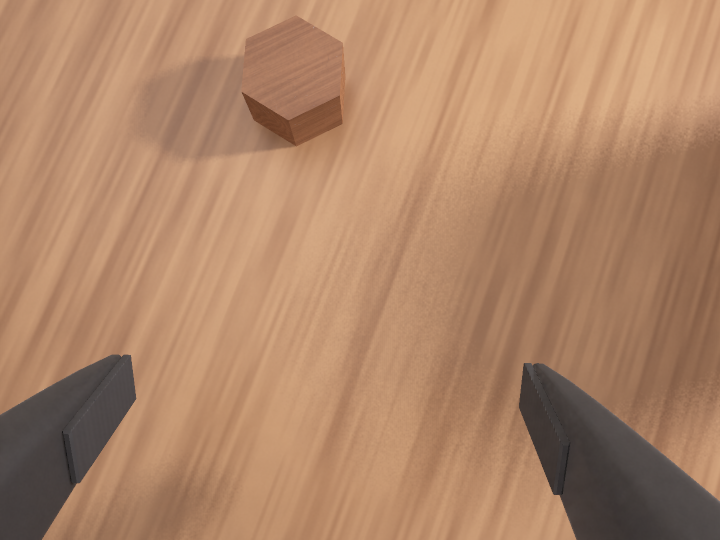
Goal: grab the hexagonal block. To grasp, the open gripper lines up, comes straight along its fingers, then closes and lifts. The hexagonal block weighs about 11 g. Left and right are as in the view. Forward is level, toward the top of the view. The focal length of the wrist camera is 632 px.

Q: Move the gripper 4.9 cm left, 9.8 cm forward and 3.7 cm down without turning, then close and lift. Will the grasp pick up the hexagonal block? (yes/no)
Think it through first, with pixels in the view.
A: Open fingertips: (43, 72) and (326, 76)
Their height above the table: 1.5 cm
Way in: a finger hits the hexagonal block at (328, 96).
Answer: no

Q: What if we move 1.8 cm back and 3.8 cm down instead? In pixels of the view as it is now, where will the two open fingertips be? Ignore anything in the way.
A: (177, 440) and (492, 448)
